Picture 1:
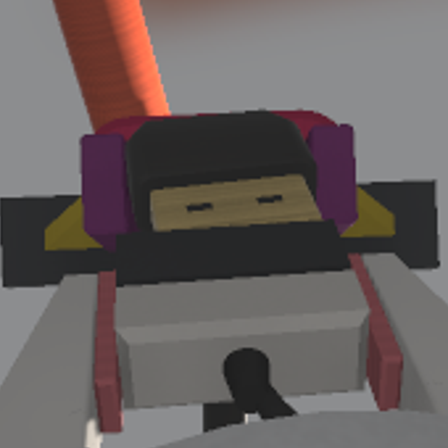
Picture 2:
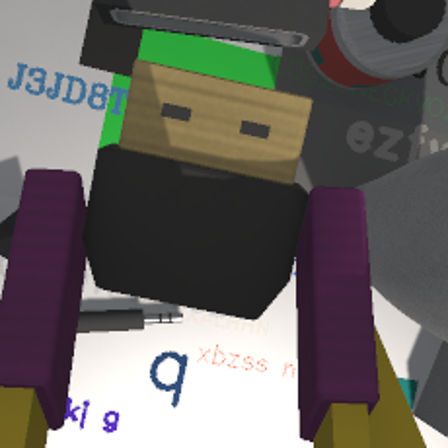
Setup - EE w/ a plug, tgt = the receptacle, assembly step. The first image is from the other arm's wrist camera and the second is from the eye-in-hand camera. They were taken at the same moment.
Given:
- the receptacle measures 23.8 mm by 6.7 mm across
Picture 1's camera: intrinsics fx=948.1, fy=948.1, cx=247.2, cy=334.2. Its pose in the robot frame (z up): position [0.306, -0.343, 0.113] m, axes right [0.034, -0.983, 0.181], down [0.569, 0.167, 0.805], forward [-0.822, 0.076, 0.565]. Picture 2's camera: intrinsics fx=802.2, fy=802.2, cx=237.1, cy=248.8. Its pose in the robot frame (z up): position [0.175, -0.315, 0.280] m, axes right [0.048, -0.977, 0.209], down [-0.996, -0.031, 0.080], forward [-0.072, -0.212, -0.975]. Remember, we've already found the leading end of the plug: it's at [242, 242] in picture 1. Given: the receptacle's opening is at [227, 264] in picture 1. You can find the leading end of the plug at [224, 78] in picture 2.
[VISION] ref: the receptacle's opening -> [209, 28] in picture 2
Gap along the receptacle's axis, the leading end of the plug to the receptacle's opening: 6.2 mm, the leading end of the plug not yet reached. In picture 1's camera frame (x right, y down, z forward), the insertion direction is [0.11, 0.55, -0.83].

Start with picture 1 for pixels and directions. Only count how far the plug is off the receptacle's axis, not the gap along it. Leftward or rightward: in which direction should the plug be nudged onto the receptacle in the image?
Leftward

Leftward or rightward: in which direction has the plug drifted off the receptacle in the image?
Rightward

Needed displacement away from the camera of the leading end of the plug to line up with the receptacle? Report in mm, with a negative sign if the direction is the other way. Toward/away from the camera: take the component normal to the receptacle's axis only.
0

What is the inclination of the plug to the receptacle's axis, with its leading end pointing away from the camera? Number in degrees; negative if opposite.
8

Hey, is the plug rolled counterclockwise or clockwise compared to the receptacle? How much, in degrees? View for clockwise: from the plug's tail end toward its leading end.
0°
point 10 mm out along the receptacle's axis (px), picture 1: [221, 230]
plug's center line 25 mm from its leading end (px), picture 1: [212, 152]
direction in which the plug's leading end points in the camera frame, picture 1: [0.20, 0.64, -0.74]
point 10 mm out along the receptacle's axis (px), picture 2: [200, 106]
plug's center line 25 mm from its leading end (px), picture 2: [185, 265]
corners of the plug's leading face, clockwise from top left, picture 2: [134, 57], [314, 98], [308, 98], [138, 60]
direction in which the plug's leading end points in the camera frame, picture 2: [0.21, -0.96, -0.17]
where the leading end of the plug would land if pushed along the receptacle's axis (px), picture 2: [230, 30]
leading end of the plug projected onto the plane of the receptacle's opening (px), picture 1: [247, 263]

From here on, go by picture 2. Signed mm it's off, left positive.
-3 mm

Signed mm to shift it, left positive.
3 mm
